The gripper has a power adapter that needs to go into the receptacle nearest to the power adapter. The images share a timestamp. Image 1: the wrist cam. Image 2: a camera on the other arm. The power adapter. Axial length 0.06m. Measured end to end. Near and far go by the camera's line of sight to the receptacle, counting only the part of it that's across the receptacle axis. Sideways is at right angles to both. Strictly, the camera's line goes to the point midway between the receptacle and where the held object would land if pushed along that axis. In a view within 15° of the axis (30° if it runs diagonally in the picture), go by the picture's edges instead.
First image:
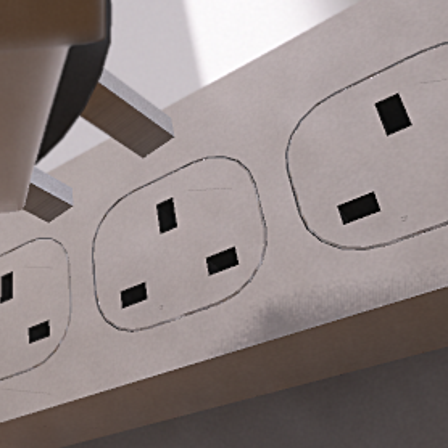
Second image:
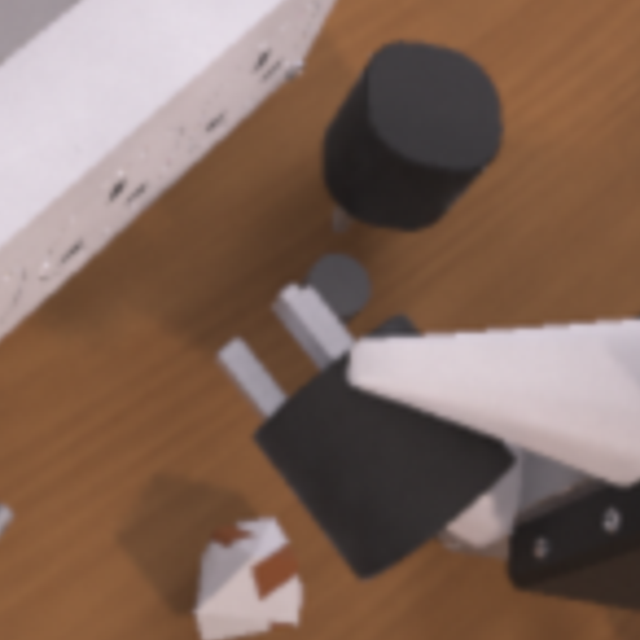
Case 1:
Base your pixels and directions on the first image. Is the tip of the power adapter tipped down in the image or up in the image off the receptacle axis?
up
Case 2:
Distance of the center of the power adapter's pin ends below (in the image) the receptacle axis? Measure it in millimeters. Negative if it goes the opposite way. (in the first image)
-7.7
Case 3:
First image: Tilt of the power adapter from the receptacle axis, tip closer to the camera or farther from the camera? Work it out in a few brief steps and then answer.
If it were straight, the power adapter would be seen about 51° from end-on
It's seen about 56° from end-on
Its tail end leans 56 - 51 = 5° farther from the camera, so its tip points closer to the camera
So: closer
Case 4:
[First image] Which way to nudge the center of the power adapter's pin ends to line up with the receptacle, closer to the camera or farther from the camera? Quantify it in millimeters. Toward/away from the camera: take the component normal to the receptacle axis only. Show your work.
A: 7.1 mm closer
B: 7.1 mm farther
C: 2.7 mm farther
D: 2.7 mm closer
The first image: tip at (103, 133), receptacle at (170, 242)
The second image: tip at (273, 307), receptacle at (111, 204)
Let g be the gap along the axis, d the offset away from the first image's camera, and s the offset downward in the first image
s ≈ -7.7 mm
In the first image it looks 21.0 mm out along the axis: 0.65 g + 0.76 d + 0.03 s = 21.0
In the second image it looks 41.3 mm out along the axis: 0.98 g - 0.18 d + 0.02 s = 41.3
Solving: g = 41.0 mm, d = -7.1 mm
So: B
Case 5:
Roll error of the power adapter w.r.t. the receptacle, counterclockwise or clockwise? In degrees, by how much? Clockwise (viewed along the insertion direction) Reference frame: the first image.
counterclockwise, 1°
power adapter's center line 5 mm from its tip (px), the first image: (82, 119)
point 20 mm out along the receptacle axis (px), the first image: (120, 202)
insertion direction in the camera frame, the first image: [0.63, 0.38, 0.68]
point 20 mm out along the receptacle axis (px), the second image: (177, 267)
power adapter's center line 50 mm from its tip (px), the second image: (413, 487)
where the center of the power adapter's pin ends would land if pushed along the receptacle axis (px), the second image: (140, 180)
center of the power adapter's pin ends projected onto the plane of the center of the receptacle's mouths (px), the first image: (212, 232)
